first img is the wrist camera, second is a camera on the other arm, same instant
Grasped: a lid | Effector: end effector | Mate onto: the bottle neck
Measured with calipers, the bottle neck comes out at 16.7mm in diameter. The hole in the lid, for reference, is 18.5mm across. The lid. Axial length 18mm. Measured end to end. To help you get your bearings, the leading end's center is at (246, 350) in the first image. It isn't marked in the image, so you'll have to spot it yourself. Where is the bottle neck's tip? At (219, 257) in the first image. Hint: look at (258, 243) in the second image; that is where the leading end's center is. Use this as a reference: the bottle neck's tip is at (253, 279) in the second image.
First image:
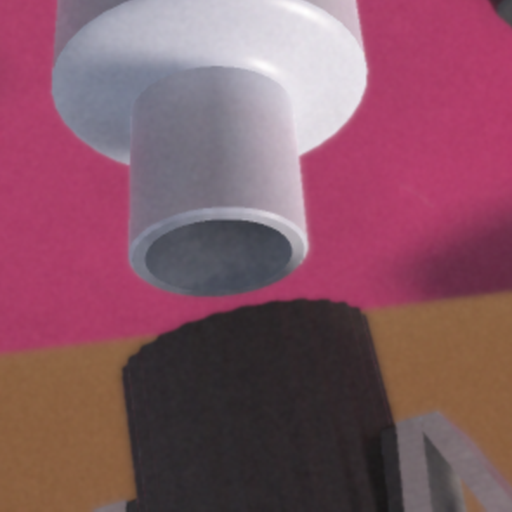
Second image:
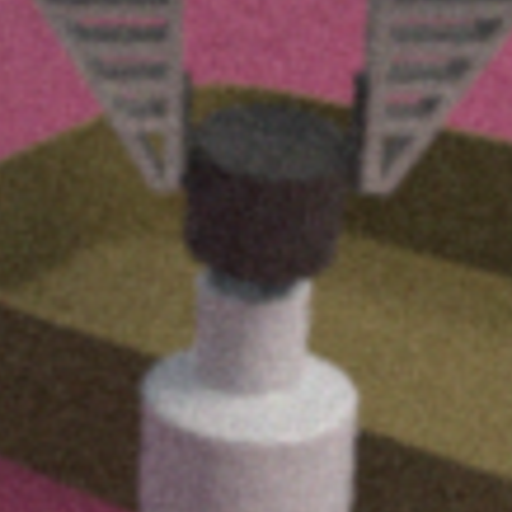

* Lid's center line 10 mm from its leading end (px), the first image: (268, 463)
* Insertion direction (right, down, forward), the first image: [-0.10, -0.75, 0.66]
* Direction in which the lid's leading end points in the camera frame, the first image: [-0.22, -0.79, 0.57]
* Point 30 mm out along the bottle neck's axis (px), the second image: (261, 95)
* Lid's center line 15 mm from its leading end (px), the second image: (270, 157)
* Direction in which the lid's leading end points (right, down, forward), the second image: [0.01, 0.85, 0.52]
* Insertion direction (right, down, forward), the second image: [0.05, 0.92, 0.38]
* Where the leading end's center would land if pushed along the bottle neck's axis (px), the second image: (256, 290)
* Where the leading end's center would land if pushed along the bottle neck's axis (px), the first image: (242, 272)
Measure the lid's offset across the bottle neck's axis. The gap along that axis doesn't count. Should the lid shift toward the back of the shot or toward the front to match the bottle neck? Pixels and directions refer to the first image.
Toward the front
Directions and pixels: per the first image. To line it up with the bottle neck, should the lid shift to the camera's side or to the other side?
the camera's side
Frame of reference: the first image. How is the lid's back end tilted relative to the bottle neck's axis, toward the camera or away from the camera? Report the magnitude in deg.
Away, 6°
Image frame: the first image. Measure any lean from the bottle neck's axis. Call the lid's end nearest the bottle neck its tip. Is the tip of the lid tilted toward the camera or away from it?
toward
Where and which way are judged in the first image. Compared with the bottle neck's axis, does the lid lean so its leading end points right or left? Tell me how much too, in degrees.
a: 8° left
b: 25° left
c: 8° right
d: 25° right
a
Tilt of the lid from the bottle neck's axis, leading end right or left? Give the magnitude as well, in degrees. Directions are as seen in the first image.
Left, 8°
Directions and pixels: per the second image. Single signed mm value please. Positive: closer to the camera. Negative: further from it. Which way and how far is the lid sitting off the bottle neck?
3.9
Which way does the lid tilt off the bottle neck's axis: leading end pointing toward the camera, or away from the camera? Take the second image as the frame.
Away
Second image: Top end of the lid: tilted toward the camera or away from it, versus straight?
Toward
